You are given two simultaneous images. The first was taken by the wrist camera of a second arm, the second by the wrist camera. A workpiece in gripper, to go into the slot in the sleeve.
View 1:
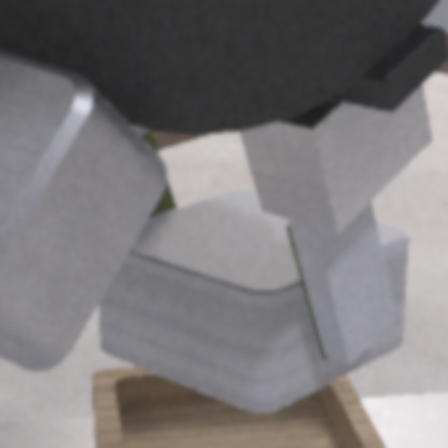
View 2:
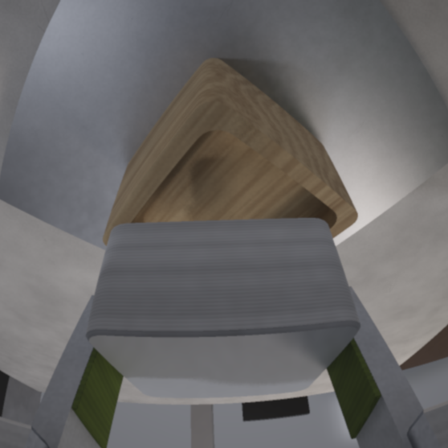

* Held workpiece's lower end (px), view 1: [252, 347]
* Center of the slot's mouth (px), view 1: [234, 416]
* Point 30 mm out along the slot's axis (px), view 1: [234, 278]
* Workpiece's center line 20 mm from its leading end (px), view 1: [253, 252]
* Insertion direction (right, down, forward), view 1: [-0.02, 0.91, 0.42]
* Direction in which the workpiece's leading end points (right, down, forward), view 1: [-0.02, 0.91, 0.42]
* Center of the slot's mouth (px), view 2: [228, 230]
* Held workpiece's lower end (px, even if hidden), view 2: [221, 283]
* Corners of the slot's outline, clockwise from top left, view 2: [212, 121], [343, 219], [237, 292], [116, 241]
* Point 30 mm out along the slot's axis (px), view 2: [234, 333]
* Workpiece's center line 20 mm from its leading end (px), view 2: [224, 361]
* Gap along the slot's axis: 15.4 mm
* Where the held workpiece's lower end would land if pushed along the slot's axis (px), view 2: [219, 237]
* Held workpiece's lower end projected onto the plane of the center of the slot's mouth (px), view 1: [252, 416]
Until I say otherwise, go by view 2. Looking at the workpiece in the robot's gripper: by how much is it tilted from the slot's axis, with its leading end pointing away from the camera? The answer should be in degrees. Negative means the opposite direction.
0
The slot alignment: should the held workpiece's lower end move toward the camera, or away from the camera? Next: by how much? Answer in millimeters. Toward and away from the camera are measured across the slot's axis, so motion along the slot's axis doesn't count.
Toward, 2.6 mm
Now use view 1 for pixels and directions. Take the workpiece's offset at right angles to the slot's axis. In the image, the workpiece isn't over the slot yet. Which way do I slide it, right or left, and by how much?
Left, 3.6 mm
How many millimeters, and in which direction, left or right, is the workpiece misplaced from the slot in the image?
3.6 mm, right
